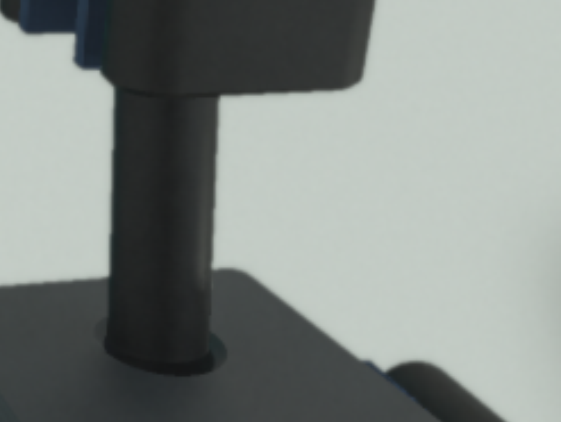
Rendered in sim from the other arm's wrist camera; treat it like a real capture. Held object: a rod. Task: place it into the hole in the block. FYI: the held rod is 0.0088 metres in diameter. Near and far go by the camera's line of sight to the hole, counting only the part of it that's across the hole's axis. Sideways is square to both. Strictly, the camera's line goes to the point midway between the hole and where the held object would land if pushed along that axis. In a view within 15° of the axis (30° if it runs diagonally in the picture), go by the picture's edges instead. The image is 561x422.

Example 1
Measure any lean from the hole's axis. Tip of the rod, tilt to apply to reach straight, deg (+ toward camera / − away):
-6°
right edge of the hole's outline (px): [216, 352]
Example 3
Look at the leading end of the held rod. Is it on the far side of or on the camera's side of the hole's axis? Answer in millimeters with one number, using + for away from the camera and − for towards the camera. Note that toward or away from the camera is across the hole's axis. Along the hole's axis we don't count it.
-1.5
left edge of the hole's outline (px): [104, 331]
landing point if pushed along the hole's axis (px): [156, 349]
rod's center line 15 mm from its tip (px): [162, 181]
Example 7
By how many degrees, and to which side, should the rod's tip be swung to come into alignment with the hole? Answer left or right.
4 degrees, left
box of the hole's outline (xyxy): [104, 315, 215, 370]
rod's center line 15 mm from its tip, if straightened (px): [175, 188]
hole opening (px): [159, 341]
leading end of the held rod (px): [157, 342]
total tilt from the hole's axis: 7°
